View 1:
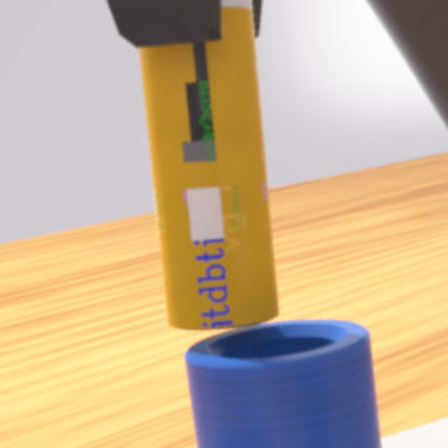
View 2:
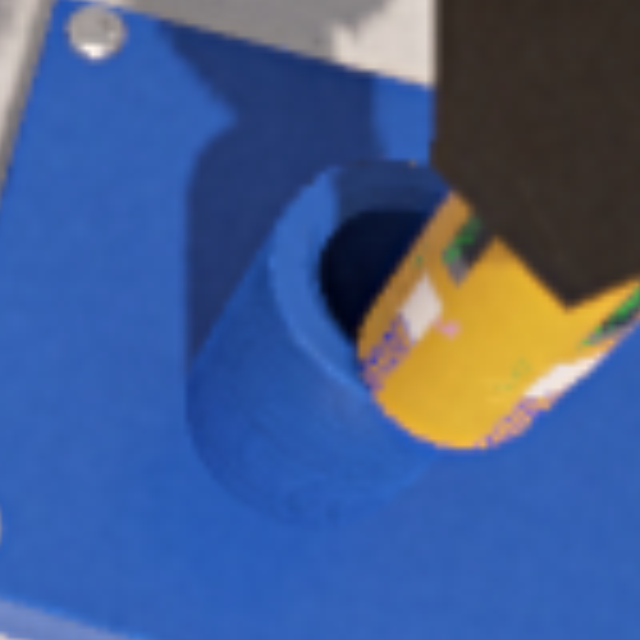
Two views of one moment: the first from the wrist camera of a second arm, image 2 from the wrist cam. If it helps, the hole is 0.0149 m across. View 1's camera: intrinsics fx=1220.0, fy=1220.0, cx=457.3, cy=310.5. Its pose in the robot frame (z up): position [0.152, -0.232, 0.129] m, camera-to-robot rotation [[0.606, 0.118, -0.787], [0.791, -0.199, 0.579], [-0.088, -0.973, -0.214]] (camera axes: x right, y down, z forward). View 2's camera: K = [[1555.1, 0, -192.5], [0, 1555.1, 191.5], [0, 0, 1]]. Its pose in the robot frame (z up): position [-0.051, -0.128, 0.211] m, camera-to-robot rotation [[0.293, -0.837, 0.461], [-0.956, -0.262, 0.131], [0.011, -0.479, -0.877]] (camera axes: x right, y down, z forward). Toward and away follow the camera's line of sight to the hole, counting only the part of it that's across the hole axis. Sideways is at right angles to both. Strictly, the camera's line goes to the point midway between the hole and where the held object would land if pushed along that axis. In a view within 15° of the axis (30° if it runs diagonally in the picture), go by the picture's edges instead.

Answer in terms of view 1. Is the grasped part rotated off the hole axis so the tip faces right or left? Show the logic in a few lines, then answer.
Tip at [224, 321]
30 mm back along its center line: [201, 86]
If it were straight, that would be at [193, 86]
The difference has a component of 8.0 px right
At about 8.16 px/mm, that's 8.0 / 8.16 = 1.0 mm
Its tail end leans asin(1.0 / 30) = 2° that way, so its tip points left
So: Left
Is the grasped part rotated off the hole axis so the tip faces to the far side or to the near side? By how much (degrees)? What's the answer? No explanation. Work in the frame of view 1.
Near side, 3°
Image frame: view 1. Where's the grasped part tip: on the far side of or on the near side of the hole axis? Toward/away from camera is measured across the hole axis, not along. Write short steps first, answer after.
View 1: tip at [224, 321], hole at [277, 340]
View 2: tip at [450, 363], hole at [412, 277]
Let g be the gap along the axis, d the offset away from view 1's camera, and s the offset to the right in view 1
s ≈ -6.3 mm
In view 1 it looks 3.2 mm out along the axis: 0.98 g + 0.22 d = 3.2
In view 2 it looks -3.7 mm out along the axis: 0.55 g - 0.84 d + 0.01 s = -3.7
Solving: g = 2.0 mm, d = 5.6 mm
So: Far side
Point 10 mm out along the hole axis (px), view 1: [267, 262]
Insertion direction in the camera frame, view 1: [0.09, 0.97, 0.21]
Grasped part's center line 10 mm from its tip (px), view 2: [493, 313]
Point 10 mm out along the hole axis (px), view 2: [458, 221]
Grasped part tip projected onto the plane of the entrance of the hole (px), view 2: [440, 373]
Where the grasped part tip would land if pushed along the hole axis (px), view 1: [226, 336]
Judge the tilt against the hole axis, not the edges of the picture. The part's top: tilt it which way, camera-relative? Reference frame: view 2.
Away from the camera.
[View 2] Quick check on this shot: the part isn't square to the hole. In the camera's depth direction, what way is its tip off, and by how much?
Away from the camera, 3°
